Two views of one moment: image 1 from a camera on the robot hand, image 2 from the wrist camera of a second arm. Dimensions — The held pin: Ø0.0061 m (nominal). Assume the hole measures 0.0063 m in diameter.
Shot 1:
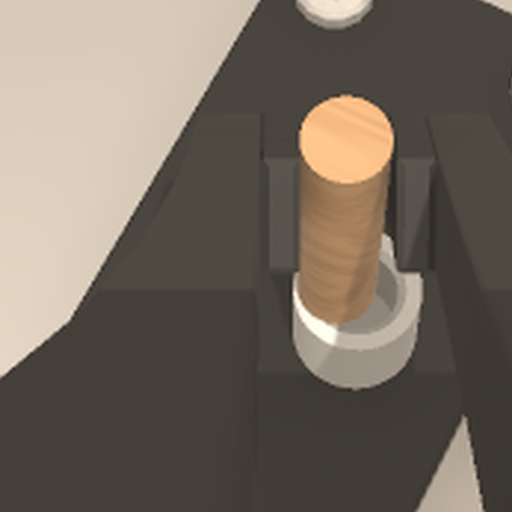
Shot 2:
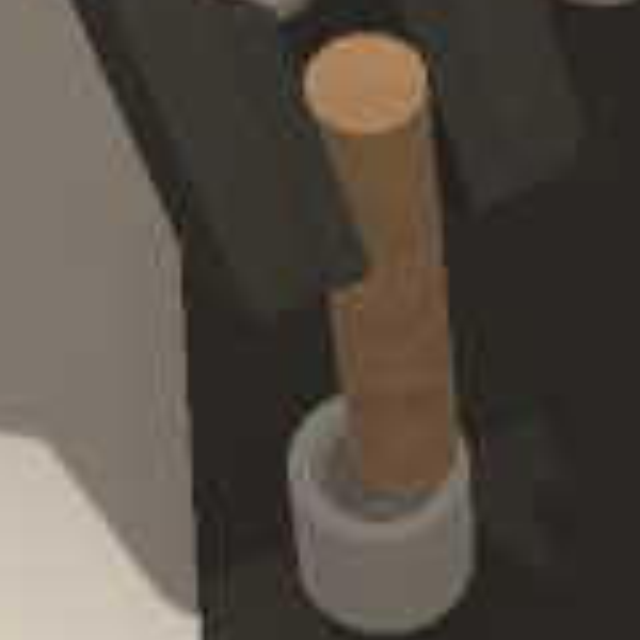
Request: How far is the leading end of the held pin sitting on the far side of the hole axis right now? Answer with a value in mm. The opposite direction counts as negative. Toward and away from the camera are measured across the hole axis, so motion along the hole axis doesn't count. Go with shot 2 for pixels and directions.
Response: 1

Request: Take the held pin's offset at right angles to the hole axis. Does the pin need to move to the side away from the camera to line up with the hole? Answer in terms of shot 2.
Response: No

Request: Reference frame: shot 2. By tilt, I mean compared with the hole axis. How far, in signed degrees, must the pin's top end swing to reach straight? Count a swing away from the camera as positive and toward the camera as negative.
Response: -1.9°

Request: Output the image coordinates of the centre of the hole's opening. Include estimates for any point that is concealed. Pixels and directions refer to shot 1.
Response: (357, 288)

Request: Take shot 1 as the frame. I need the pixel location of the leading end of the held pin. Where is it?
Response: (336, 285)

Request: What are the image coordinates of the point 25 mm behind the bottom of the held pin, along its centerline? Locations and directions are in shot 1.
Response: (344, 166)

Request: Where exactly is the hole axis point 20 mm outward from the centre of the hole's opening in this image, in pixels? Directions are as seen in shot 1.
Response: (365, 185)

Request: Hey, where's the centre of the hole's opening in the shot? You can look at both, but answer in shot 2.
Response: (378, 463)

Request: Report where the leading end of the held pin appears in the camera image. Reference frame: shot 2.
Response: (404, 449)

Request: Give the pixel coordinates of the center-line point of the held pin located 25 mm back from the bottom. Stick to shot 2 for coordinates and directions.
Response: (372, 146)

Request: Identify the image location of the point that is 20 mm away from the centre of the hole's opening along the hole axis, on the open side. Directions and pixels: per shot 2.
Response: (359, 237)

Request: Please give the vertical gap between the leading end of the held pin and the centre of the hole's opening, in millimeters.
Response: 0 mm

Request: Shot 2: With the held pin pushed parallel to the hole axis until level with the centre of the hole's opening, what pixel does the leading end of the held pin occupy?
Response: (404, 452)

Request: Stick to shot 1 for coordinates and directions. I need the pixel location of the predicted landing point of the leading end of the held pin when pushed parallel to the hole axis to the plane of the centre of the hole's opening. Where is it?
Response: (336, 287)

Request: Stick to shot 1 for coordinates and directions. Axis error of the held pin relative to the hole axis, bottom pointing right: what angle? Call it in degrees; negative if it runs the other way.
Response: -0.3

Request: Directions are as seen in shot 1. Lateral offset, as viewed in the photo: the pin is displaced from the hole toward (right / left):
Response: Left
